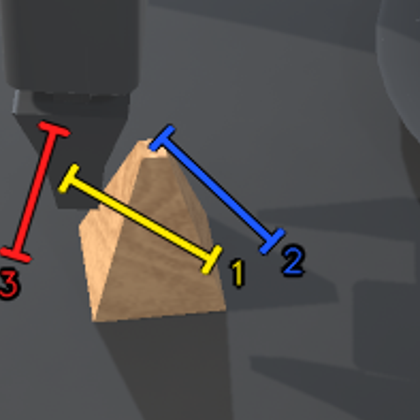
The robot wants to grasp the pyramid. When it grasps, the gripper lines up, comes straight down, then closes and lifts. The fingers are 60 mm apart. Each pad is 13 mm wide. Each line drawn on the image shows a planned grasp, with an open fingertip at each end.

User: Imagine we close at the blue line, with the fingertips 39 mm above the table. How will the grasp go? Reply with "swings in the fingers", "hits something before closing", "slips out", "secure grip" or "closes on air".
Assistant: slips out
